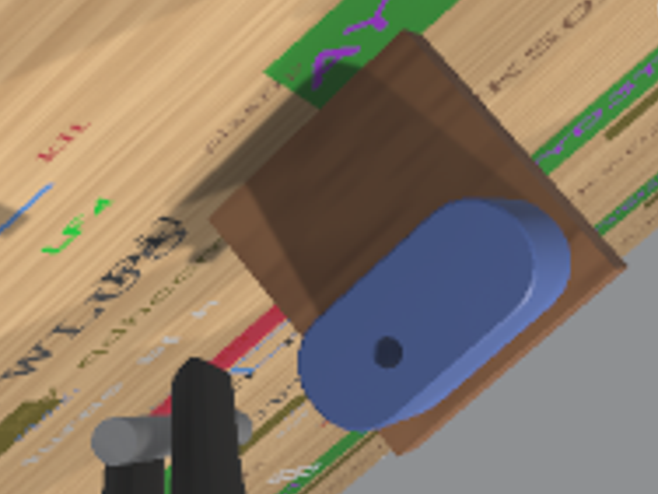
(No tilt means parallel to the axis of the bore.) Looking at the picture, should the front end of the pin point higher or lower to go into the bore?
higher
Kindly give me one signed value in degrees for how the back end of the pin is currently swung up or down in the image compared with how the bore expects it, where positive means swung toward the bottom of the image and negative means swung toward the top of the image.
-2°
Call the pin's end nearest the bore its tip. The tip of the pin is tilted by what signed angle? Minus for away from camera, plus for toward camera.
-14°
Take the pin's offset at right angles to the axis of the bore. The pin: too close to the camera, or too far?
Too far
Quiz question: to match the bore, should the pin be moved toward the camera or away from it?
Toward it
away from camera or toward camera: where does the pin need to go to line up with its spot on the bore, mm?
toward camera, 7.2 mm
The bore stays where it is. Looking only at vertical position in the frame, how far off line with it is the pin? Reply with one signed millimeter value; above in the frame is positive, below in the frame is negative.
-4.3 mm
